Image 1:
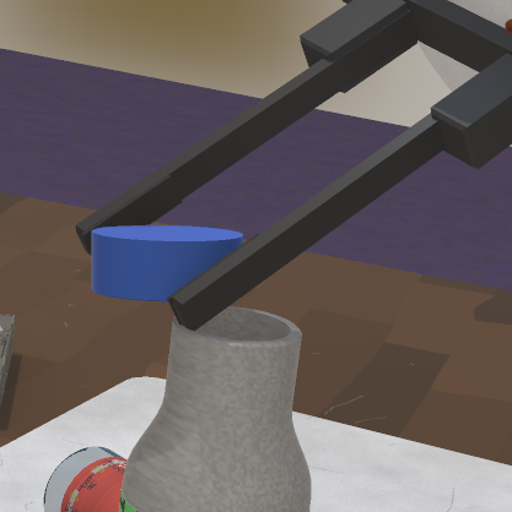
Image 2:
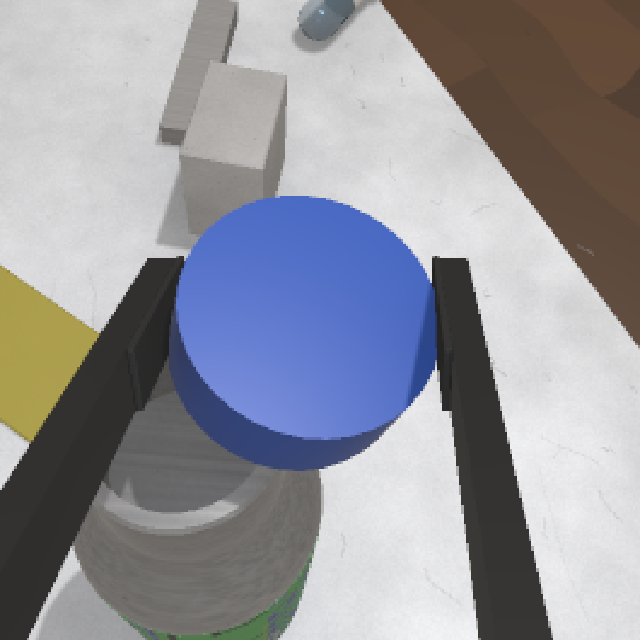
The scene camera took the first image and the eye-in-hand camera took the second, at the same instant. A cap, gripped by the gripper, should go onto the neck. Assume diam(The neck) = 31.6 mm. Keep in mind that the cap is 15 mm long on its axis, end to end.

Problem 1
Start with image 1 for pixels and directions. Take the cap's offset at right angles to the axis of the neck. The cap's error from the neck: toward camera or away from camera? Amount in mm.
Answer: Away from camera, 6.3 mm.
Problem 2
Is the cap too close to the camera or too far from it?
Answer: Too far
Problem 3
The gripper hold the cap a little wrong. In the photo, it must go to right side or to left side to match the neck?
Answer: Right side
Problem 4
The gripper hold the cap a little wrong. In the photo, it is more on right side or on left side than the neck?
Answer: Left side
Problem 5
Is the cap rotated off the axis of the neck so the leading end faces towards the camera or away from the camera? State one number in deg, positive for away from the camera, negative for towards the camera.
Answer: -8
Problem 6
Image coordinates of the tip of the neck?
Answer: (238, 324)
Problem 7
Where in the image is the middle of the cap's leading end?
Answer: (167, 291)
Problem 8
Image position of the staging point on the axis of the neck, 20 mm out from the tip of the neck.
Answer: (247, 247)
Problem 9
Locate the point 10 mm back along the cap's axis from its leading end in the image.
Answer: (168, 251)
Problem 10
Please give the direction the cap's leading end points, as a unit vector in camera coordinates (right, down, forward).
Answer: [-0.05, 0.98, 0.18]
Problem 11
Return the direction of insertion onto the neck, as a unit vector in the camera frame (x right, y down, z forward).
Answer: [-0.18, 0.94, 0.29]
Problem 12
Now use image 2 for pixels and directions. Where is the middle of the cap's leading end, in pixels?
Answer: (293, 351)
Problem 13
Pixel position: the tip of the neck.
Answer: (179, 423)
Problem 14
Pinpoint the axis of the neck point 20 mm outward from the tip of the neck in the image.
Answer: (165, 369)
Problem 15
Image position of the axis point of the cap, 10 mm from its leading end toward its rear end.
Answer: (307, 322)
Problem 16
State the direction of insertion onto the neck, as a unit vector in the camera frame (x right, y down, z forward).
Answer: [-0.13, 0.49, 0.86]
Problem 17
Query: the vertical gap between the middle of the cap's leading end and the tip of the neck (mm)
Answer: 4.5
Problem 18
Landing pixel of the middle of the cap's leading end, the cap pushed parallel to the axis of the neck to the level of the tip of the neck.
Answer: (292, 363)
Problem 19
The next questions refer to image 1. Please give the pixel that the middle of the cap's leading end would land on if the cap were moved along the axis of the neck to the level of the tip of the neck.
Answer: (166, 308)
